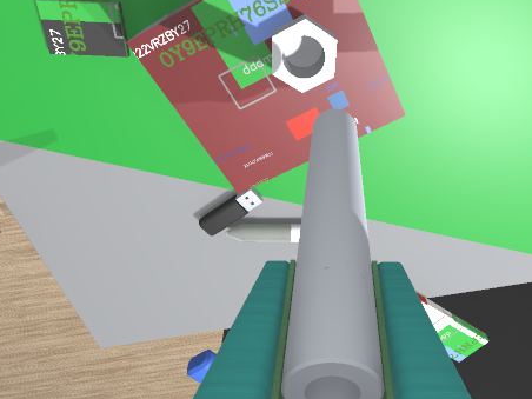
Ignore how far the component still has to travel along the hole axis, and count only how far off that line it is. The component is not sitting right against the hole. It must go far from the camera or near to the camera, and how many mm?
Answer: Near to the camera, by 14.8 mm.
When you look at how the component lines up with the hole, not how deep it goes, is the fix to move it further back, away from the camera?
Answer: No
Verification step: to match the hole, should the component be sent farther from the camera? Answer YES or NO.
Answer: NO
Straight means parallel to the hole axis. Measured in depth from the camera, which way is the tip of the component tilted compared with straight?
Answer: Away from the camera
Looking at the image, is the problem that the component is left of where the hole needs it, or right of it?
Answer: It's right of it.
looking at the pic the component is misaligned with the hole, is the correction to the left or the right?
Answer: to the left
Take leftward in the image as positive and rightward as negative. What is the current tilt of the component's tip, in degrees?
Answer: -5.4°
